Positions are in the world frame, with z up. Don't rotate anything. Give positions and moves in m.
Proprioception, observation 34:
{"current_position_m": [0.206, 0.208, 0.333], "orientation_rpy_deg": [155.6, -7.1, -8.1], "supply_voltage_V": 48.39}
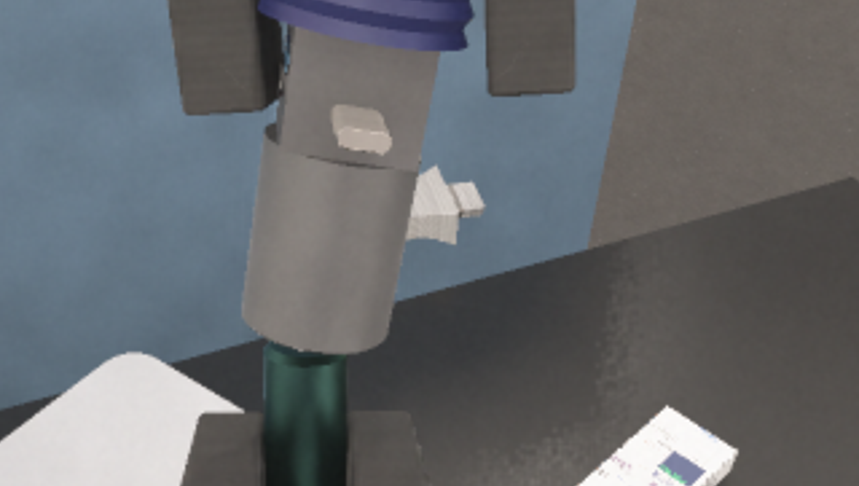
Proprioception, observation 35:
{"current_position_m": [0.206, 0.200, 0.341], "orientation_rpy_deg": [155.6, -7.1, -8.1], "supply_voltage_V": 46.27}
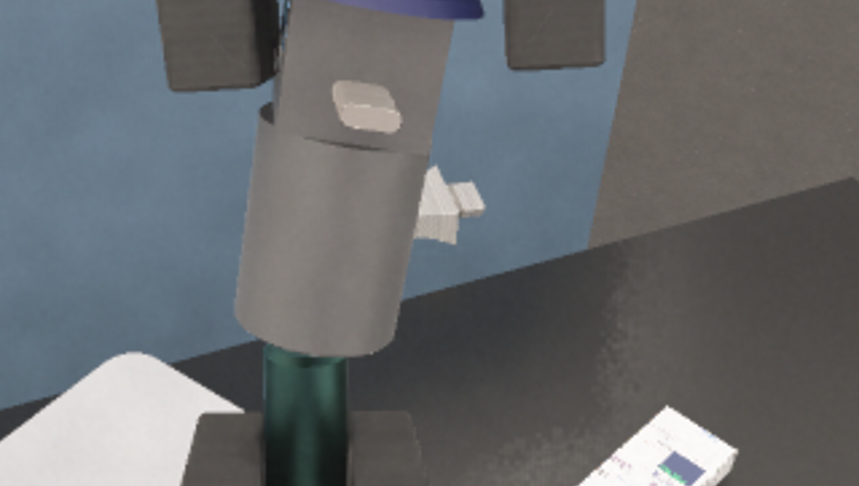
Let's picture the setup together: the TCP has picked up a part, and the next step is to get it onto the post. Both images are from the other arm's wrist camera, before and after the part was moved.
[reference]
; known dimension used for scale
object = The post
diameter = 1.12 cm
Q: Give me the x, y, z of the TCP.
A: [0.206, 0.200, 0.341]
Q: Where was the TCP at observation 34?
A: [0.206, 0.208, 0.333]
